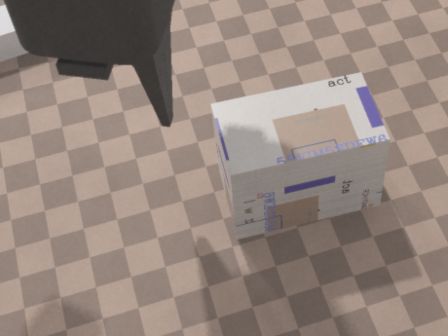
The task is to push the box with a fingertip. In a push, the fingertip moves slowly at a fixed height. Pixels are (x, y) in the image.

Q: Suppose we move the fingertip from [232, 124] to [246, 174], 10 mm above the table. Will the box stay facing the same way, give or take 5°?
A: No
